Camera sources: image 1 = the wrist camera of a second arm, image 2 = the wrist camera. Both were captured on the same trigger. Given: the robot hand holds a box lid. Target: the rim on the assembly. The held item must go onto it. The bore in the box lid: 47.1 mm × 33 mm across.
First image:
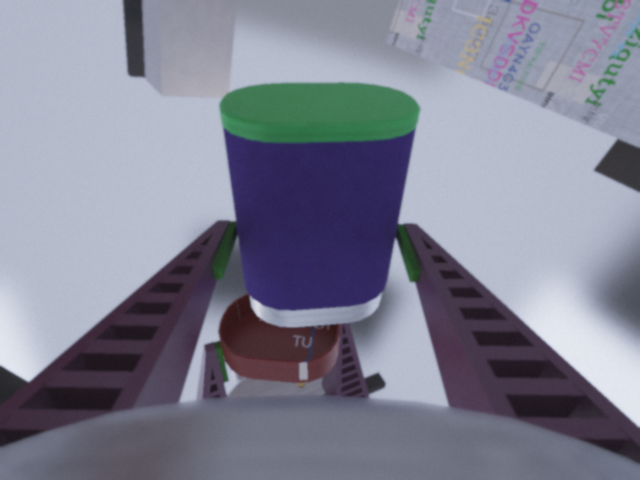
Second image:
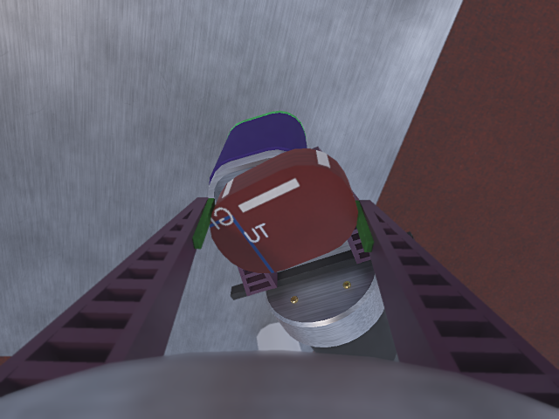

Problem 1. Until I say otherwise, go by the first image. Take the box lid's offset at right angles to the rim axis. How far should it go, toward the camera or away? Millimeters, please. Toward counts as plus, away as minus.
+5.8 mm
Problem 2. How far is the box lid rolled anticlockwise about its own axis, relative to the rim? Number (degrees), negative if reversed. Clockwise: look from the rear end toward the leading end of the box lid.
12.1
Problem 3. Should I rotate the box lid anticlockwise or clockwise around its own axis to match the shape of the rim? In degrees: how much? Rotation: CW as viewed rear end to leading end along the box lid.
clockwise, 12.1°
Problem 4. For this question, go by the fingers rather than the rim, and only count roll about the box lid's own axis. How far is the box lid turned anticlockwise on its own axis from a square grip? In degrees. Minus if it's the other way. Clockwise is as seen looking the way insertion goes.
29.3
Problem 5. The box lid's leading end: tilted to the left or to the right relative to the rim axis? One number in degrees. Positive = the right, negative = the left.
-0.4
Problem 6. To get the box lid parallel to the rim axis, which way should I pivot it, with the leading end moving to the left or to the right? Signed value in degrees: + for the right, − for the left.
0.4
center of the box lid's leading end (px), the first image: (279, 323)
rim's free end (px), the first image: (315, 290)
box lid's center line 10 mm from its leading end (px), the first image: (281, 338)
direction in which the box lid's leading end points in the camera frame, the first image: [0.01, -0.78, -0.63]
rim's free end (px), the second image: (258, 195)
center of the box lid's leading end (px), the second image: (283, 203)
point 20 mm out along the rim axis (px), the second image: (255, 220)
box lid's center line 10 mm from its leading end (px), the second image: (282, 218)
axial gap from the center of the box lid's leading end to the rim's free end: 23.6 mm
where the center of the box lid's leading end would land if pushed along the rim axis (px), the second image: (283, 175)
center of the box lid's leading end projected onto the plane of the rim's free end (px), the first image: (277, 280)
